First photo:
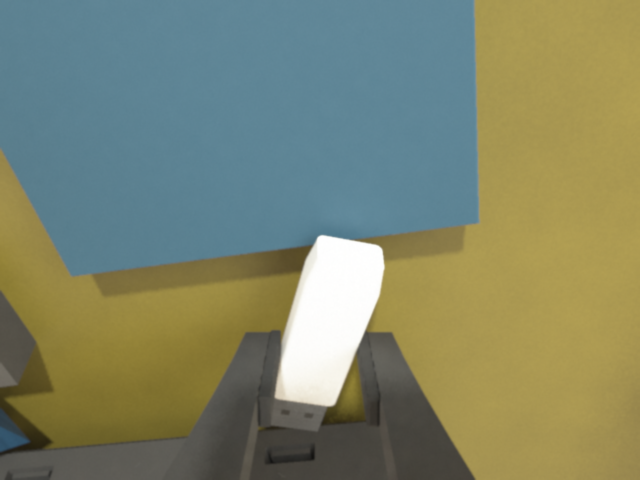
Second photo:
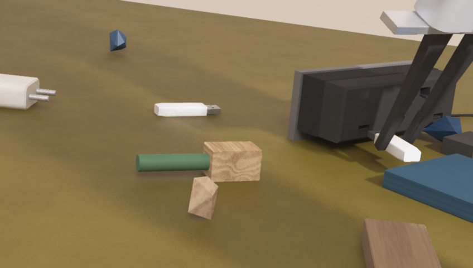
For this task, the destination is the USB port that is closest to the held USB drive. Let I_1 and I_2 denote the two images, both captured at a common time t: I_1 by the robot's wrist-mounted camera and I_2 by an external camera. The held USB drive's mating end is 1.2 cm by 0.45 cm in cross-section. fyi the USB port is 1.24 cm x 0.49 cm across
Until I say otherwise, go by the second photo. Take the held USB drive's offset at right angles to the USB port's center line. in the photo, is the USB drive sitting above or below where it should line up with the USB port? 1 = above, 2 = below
2
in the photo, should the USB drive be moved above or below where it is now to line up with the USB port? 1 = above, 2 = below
1
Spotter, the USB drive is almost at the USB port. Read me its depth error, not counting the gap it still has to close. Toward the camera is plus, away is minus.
+3 mm
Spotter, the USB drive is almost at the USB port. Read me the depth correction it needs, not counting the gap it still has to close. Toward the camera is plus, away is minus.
-3 mm
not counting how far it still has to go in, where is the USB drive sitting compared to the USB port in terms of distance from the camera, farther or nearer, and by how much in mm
nearer, 3 mm
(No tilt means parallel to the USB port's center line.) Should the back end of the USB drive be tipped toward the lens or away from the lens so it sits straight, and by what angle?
Away from the lens, 21°
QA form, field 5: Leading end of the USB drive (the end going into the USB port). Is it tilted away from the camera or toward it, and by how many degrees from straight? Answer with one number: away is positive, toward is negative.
21°
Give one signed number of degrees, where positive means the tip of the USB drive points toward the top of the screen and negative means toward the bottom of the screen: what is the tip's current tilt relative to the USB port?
7
